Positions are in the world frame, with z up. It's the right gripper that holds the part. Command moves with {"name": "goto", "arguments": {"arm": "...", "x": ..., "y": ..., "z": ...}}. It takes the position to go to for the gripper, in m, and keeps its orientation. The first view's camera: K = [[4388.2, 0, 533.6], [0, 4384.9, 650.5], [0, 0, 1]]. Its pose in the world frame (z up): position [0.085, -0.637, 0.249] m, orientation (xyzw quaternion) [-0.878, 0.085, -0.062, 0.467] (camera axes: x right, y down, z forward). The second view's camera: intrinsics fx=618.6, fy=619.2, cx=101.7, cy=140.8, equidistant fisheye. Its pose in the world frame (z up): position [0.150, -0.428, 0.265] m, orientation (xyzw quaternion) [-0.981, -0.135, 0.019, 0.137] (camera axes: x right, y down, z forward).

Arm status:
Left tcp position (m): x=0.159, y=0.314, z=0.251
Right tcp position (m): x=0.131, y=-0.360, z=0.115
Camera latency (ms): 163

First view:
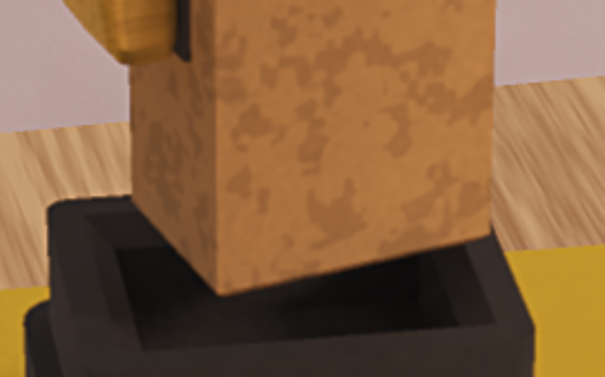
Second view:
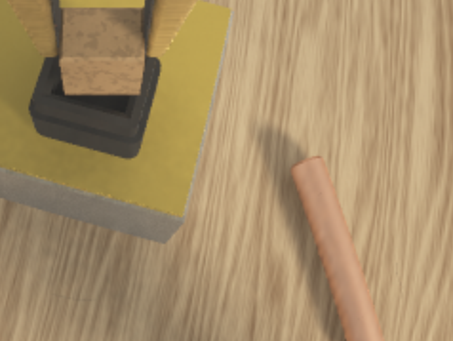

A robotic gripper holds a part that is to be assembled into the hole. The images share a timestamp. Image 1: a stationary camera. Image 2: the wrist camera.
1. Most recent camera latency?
163 ms
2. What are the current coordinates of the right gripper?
x=0.131, y=-0.360, z=0.115
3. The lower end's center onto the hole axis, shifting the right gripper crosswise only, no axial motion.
{"name": "goto", "arguments": {"arm": "right", "x": 0.129, "y": -0.361, "z": 0.115}}
